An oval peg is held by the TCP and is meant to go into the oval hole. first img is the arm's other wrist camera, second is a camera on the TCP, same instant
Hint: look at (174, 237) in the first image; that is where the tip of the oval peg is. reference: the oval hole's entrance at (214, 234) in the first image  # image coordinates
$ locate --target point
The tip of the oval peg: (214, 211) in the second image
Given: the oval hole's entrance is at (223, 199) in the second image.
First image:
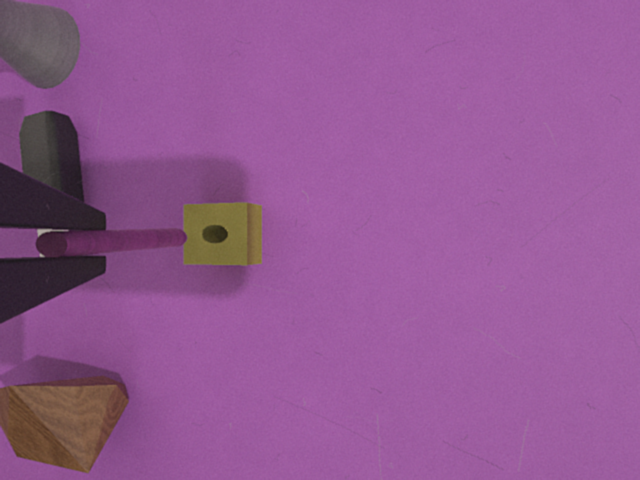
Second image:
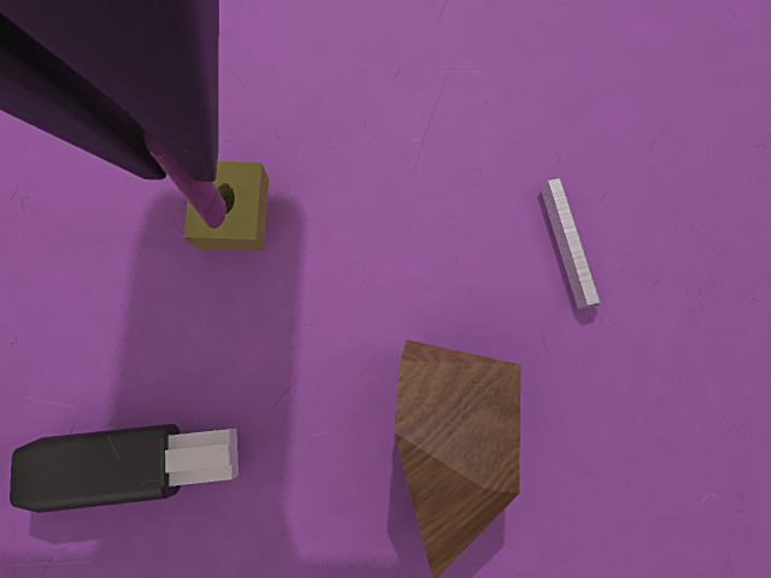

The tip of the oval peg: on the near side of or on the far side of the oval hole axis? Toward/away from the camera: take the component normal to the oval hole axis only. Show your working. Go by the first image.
The first image: tip at (174, 237), oval hole at (214, 234)
The second image: tip at (214, 211), oval hole at (223, 199)
Let g be the gap along the axis, d the offset away from the first image's camera, and s the offset downward in the first image
s ≈ 1.3 mm
In the first image it looks 11.1 mm out along the axis: 0.51 g + 0.86 d - 0.01 s = 11.1
In the second image it looks -1.4 mm out along the axis: 0.45 g - 0.7 d - 0.56 s = -1.4
Solving: g = 9.7 mm, d = 7.2 mm
=> far side

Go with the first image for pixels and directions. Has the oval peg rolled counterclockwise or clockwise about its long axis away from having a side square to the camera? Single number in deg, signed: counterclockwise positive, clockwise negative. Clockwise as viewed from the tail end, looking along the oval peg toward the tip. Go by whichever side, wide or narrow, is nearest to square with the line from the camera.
-3

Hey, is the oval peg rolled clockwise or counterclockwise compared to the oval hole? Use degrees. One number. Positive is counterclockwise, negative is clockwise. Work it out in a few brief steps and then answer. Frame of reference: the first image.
Across its tip, its midline runs from (174, 228) to (174, 246)
Matched to the oval hole, that would run from (174, 228) to (174, 246)
So it's rolled about 0°
=> 0

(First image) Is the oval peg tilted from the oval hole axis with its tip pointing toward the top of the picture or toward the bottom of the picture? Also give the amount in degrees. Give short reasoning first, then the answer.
Tip at (174, 237)
30 mm back along its center line: (90, 242)
If it were straight, that would be at (92, 235)
The difference has a component of 6.5 px toward the bottom of the picture
At about 4.5 px/mm, that's 6.5 / 4.5 = 1.4 mm
Its tail end leans asin(1.4 / 30) = 3° that way, so its tip points toward the top of the picture
=> up, 3°

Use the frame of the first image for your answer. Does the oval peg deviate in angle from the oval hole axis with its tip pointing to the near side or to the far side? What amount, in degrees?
near side, 1°
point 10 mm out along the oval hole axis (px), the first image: (195, 233)
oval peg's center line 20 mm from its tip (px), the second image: (192, 179)
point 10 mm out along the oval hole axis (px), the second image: (212, 183)
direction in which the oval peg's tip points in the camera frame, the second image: [-0.08, 0.20, 0.98]
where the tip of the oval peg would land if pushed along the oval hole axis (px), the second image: (225, 225)
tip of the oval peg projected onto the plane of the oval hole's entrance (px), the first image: (193, 237)
